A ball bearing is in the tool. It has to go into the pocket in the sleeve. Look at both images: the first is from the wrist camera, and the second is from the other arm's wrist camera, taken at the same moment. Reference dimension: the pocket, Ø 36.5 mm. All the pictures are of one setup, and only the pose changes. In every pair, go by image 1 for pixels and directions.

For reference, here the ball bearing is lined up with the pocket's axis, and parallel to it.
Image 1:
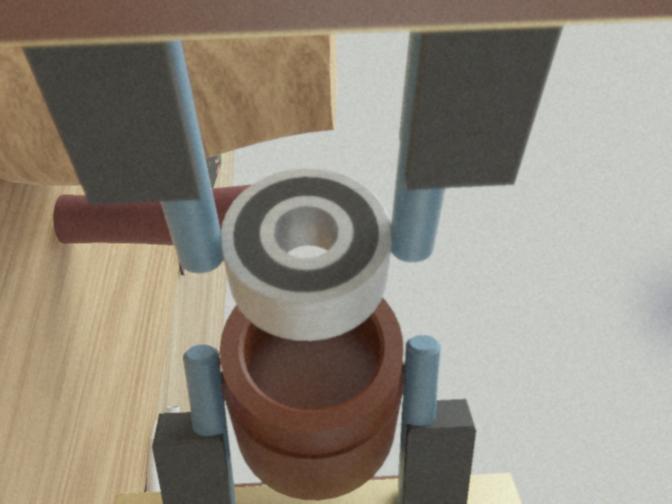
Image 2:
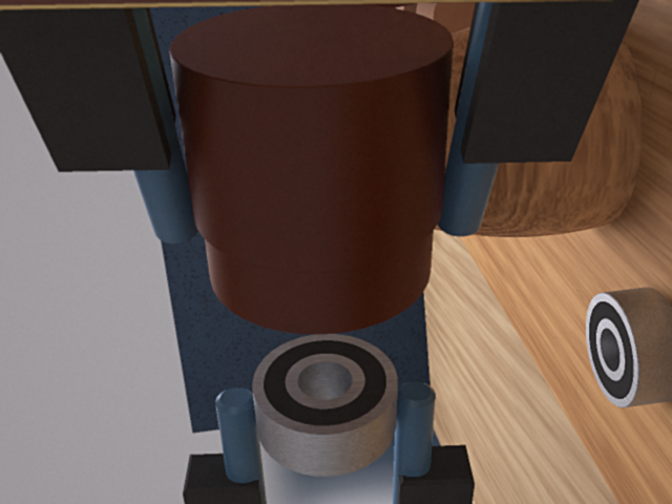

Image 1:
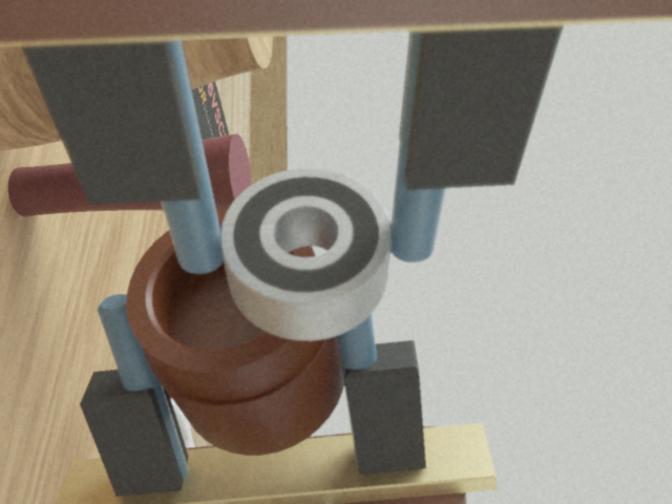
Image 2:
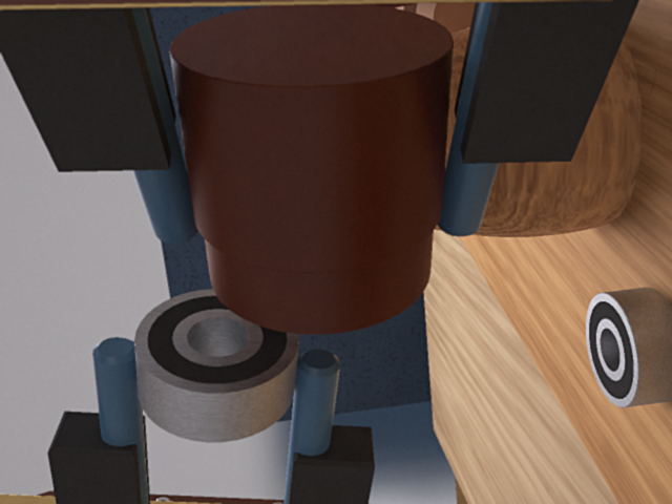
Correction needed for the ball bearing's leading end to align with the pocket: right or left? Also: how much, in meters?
0.0201 m left
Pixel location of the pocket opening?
[222, 283]

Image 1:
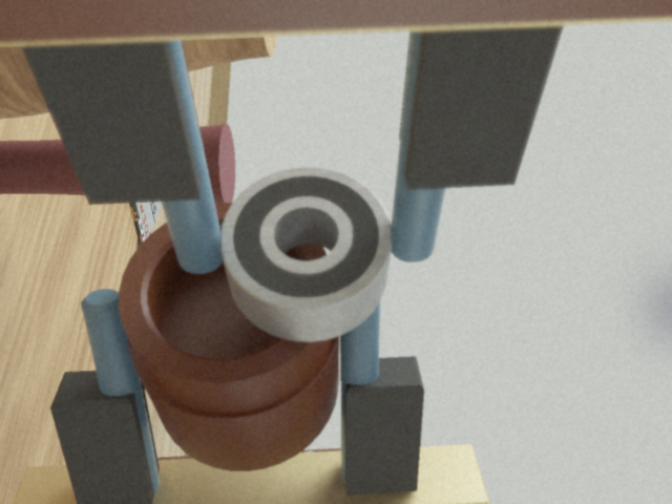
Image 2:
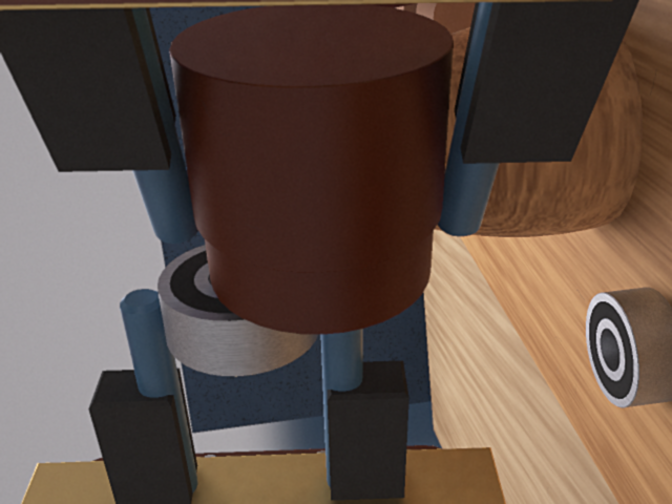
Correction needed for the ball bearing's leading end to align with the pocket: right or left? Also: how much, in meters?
0.0186 m left
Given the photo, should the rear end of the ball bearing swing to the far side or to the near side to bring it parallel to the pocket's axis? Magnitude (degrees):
3.7 deg to the far side
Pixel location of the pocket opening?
[227, 284]

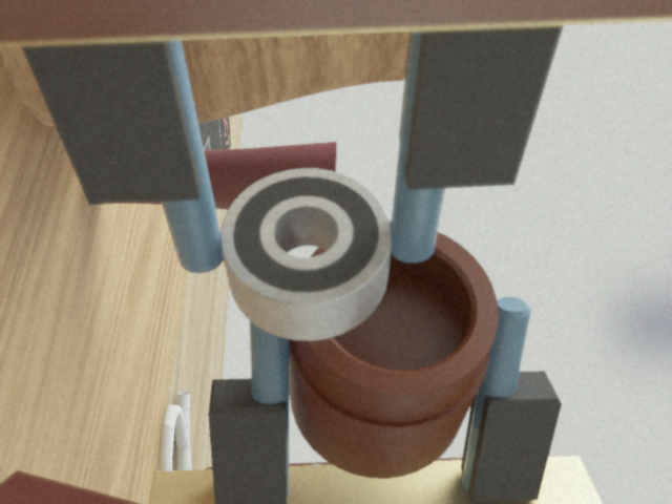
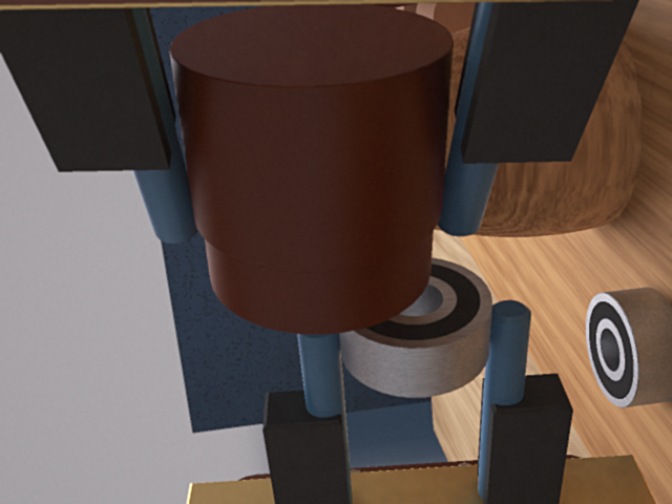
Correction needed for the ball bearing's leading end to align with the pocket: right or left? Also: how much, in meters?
0.0213 m right
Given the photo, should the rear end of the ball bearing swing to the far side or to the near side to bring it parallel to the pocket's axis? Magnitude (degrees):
1.0 deg to the far side
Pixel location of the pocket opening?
[396, 299]

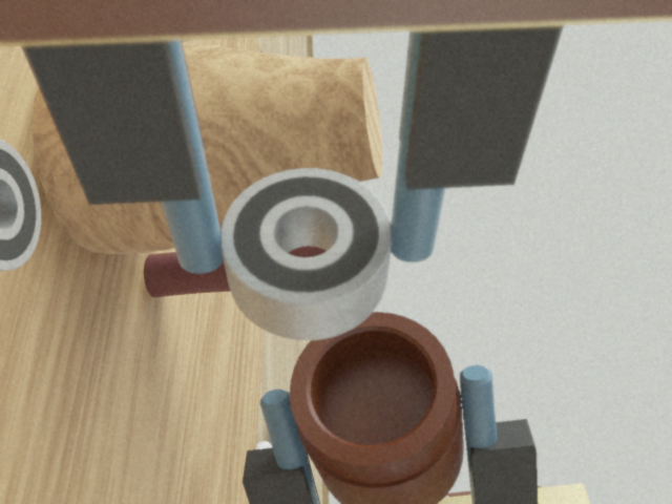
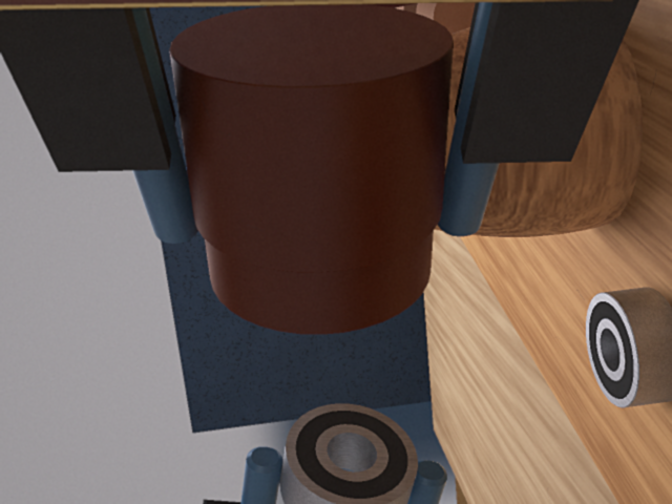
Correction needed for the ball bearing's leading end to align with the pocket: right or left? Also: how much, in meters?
0.0063 m right
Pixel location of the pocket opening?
[370, 383]
